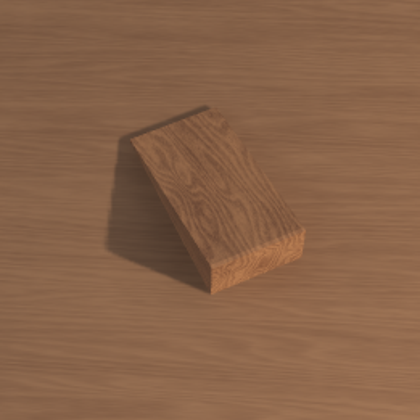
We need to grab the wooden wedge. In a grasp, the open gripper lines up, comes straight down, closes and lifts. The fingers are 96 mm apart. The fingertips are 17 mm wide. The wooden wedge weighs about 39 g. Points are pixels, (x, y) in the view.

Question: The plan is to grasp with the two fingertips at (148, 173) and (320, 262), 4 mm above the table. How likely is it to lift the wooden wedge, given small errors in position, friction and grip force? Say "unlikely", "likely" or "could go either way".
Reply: unlikely
